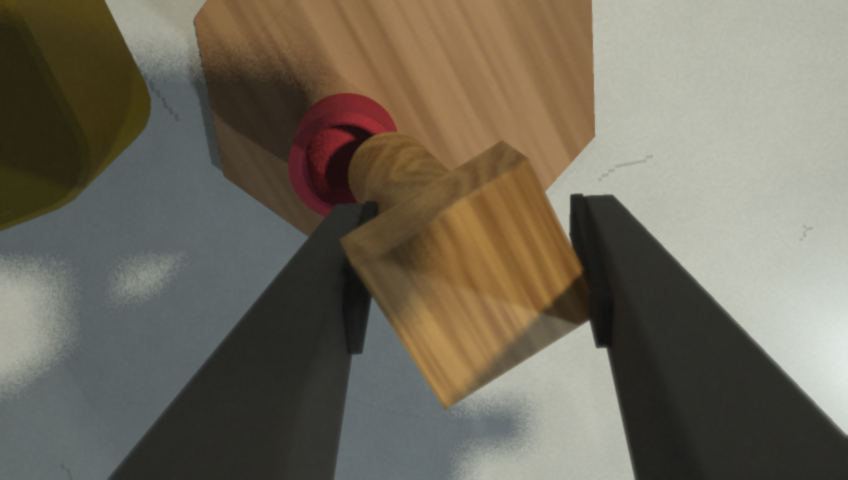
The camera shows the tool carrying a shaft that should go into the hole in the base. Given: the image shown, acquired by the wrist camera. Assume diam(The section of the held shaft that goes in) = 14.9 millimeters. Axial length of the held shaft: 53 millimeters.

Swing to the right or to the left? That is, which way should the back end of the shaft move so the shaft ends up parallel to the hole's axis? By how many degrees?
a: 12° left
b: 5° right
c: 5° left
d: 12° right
a

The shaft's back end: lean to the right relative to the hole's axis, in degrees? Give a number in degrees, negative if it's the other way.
12

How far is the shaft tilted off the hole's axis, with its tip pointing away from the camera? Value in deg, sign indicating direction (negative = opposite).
1

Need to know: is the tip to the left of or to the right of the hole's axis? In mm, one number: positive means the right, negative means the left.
8

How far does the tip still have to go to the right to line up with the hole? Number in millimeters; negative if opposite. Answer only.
-8

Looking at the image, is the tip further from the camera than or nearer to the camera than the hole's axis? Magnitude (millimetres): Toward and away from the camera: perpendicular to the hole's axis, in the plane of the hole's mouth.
0 mm

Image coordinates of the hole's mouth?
(345, 167)

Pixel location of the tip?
(387, 170)

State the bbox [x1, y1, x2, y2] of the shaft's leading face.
[357, 140, 417, 200]

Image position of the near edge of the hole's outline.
(346, 125)

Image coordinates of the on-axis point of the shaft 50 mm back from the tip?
(477, 281)

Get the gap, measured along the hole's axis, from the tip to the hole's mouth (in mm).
2 mm

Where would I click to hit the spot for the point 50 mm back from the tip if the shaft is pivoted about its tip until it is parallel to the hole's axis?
(393, 288)

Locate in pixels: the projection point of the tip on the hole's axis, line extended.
(344, 171)
